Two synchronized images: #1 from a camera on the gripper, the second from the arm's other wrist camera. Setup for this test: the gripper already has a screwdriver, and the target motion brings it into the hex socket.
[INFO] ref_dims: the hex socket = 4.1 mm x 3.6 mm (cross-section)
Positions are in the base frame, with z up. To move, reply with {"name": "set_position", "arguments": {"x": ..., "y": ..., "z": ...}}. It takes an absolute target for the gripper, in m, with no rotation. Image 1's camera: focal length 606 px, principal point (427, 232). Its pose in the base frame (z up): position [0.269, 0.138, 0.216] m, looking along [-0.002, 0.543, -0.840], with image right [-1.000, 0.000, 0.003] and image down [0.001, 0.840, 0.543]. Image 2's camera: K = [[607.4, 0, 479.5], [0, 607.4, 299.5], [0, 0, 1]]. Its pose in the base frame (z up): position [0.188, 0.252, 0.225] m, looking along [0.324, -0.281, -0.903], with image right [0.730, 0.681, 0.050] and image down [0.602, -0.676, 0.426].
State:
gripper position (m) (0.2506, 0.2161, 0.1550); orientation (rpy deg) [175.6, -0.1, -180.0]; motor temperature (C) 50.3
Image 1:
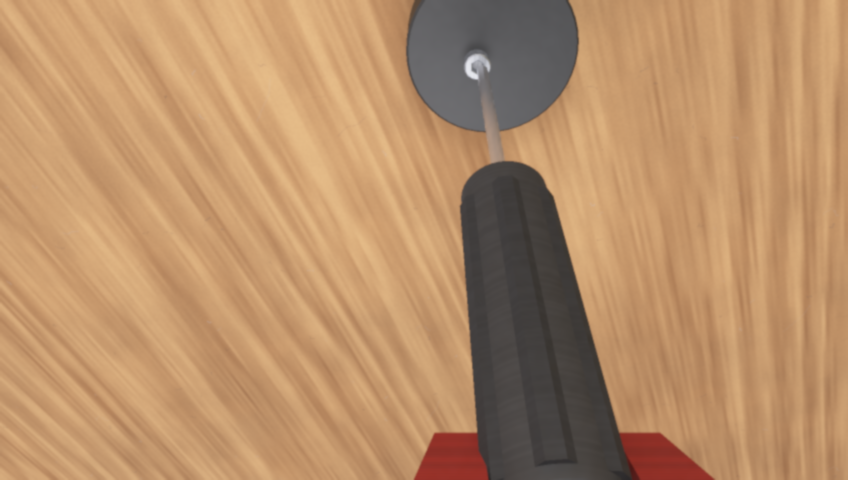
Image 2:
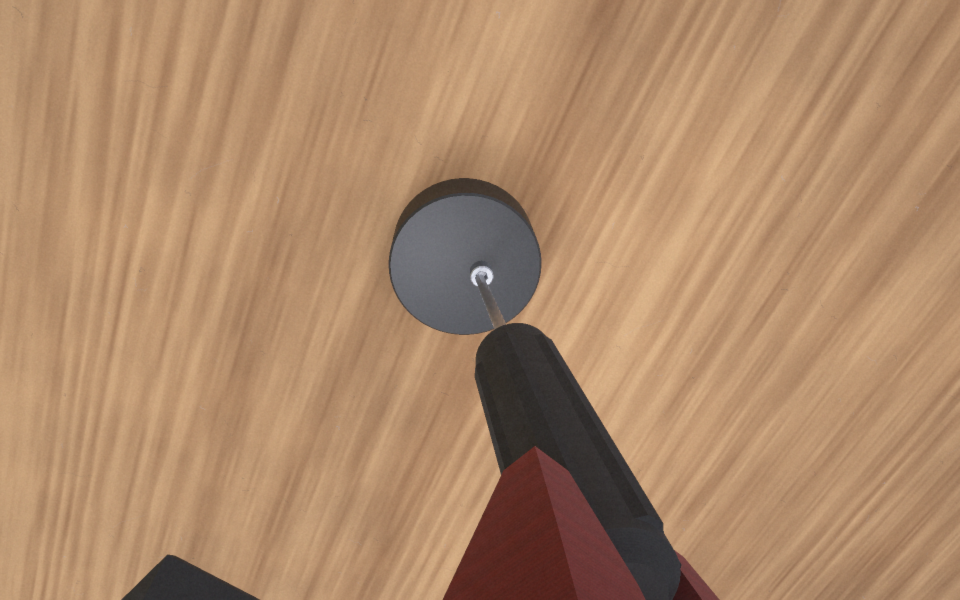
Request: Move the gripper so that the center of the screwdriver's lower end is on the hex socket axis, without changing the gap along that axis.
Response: {"name": "set_position", "arguments": {"x": 0.2518, "y": 0.2162, "z": 0.1550}}
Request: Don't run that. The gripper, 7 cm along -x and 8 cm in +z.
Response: {"name": "set_position", "arguments": {"x": 0.1806, "y": 0.2161, "z": 0.2350}}
